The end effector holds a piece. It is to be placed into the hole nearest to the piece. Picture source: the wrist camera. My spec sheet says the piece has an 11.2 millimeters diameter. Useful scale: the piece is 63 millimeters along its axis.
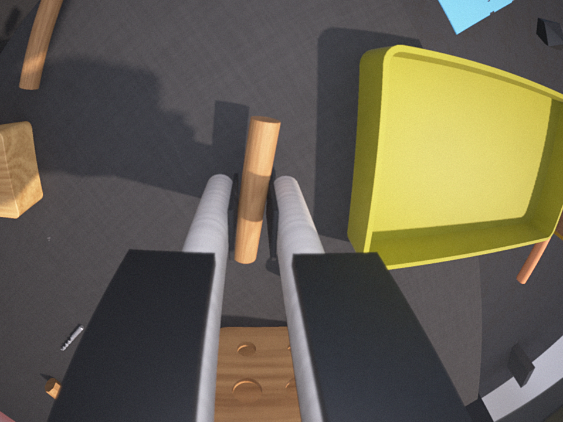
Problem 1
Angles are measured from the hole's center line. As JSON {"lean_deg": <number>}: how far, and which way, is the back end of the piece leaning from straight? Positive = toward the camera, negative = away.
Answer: {"lean_deg": 3}

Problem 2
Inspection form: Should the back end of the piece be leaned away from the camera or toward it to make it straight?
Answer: The back end should be leaned 3° away from the camera.

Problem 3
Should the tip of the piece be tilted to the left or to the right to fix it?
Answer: The tip should be tilted to the right.

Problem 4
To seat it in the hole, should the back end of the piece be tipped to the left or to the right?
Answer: left

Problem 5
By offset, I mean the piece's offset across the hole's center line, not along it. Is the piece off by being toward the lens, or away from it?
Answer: Away from the lens, 4.8 mm.

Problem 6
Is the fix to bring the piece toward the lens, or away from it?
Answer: Toward the lens, 4.8 mm.
